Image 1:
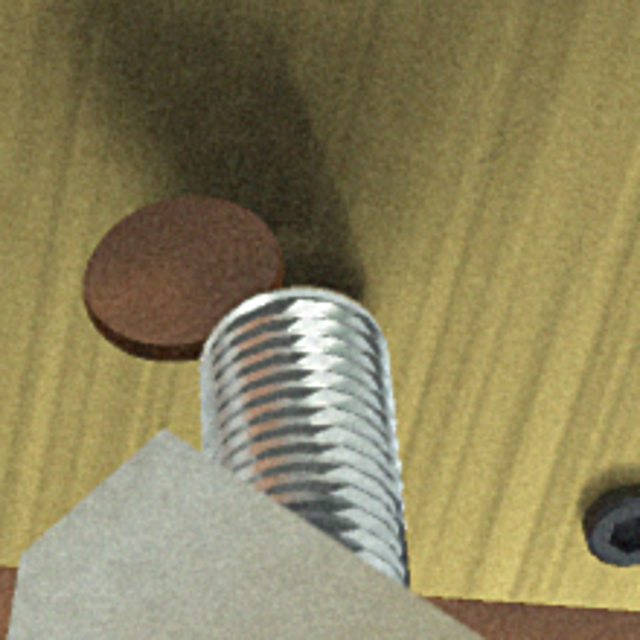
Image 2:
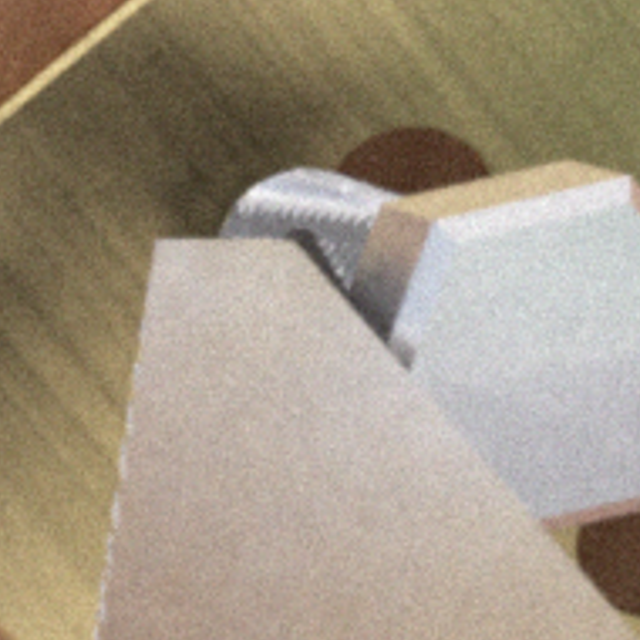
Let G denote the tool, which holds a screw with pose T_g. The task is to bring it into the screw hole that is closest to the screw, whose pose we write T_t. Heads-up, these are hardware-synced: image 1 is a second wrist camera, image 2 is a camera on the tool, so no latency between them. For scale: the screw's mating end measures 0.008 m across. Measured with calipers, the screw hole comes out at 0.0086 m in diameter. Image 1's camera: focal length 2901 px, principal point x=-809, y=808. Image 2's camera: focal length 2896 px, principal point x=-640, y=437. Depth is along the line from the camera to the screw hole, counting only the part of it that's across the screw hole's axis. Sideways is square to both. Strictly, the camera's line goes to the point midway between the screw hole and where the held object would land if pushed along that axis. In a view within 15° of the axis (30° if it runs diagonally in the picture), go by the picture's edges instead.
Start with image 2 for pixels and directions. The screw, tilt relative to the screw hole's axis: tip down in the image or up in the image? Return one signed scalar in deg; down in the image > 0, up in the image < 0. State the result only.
5.2
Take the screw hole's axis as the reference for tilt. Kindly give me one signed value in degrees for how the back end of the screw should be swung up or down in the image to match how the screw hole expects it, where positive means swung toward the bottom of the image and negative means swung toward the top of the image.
+5.2°
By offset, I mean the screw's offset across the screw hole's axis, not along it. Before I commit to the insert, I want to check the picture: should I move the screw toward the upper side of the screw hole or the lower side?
Move it toward the upper side in the picture.
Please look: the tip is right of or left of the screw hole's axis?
left
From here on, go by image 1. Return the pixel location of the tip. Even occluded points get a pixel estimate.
x=292, y=355
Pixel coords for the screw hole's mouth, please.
x=182, y=281
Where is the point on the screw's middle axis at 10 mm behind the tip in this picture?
x=300, y=494
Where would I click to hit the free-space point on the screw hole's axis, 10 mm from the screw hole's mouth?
x=202, y=403
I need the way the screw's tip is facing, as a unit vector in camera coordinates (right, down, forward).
[0.22, -0.70, 0.68]
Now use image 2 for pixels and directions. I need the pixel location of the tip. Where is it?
x=297, y=252
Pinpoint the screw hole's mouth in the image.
x=406, y=214
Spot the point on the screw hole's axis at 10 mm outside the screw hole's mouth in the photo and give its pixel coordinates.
x=483, y=262
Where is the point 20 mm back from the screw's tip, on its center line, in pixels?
x=452, y=317
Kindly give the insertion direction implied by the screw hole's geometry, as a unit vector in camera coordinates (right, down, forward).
[0.01, -0.28, 0.96]
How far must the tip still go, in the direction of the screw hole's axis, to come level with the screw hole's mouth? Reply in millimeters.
2 mm
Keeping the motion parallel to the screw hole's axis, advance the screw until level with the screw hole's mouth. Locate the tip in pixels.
x=287, y=244
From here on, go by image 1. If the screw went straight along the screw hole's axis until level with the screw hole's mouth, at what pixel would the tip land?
x=288, y=337
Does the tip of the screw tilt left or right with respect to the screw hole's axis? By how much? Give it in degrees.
4.6 degrees right
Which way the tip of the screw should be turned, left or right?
It should be turned to the left.
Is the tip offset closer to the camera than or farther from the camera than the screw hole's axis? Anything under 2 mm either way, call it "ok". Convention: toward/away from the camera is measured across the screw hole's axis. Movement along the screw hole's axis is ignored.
farther
